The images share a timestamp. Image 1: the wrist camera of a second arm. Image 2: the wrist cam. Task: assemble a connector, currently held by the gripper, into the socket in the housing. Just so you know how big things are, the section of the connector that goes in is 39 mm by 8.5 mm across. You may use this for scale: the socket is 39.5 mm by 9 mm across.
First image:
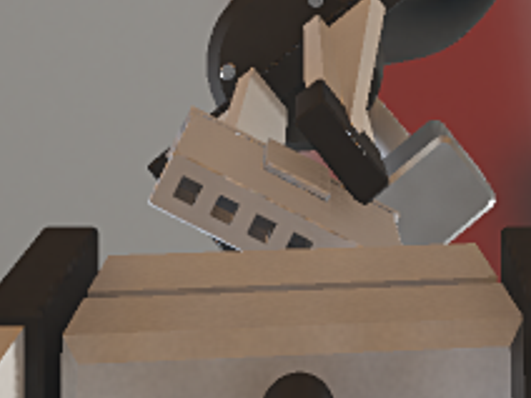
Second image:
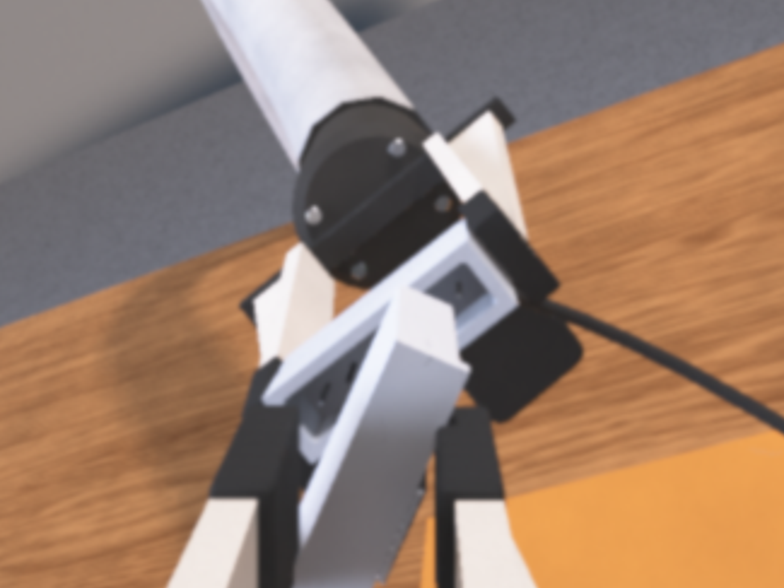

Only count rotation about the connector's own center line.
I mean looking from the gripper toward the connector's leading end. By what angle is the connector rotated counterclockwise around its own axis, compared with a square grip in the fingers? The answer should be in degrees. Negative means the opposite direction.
-24
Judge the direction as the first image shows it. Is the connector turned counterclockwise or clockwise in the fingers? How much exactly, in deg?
24° counterclockwise
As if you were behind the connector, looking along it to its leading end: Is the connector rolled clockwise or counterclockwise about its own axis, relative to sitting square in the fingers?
Clockwise
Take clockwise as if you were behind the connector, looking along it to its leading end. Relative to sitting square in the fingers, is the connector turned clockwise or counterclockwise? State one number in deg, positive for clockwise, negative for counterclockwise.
24
